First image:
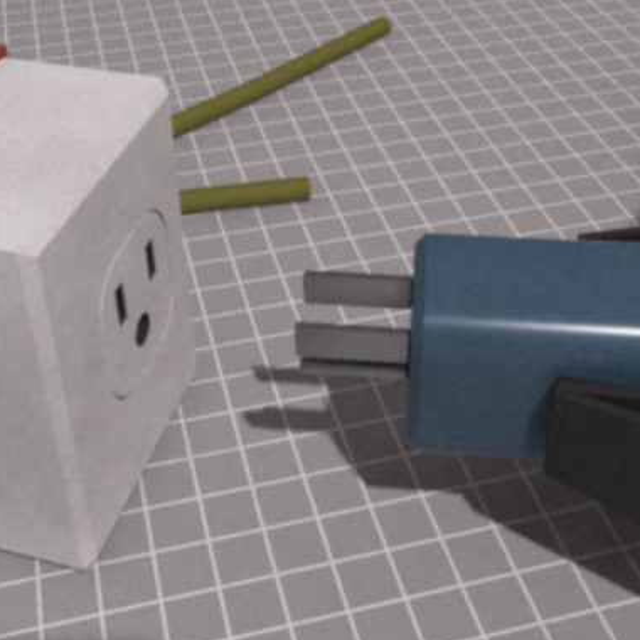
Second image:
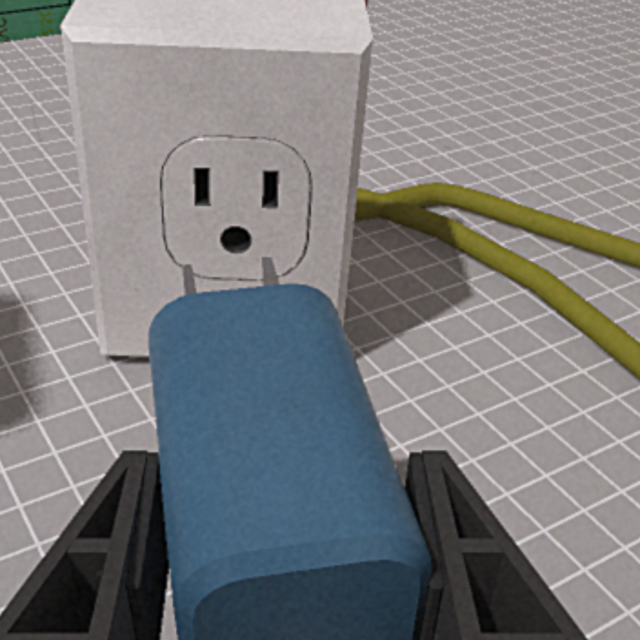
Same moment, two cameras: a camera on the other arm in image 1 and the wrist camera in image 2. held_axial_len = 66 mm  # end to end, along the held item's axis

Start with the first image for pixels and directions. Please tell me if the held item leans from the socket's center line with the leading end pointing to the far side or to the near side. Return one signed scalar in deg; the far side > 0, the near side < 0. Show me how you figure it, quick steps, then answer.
If it were straight, the held item would be seen about 77° from end-on
It's seen about 85° from end-on
Its tail end leans 85 - 77 = 8° to the far side, so its leading end points to the near side
Answer: -8

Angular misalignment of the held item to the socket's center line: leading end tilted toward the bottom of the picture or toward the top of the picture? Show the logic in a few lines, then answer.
Leading end at [300, 334]
50 mm back along its center line: [604, 352]
If it were straight, that would be at [605, 390]
The difference has a component of 37.7 px toward the top of the picture
At about 6.26 px/mm, that's 37.7 / 6.26 = 6.0 mm
Its tail end leans asin(6.0 / 50) = 7° that way, so its leading end points toward the bottom of the picture
Answer: down
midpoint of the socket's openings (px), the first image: [139, 304]
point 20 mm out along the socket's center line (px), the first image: [247, 324]
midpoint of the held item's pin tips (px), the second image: [228, 302]
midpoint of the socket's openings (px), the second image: [236, 213]
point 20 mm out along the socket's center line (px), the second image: [231, 270]
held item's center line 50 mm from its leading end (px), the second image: [281, 537]
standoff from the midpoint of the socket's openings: 29.5 mm
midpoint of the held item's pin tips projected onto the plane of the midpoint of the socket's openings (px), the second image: [236, 213]
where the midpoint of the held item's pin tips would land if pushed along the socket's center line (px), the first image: [139, 304]
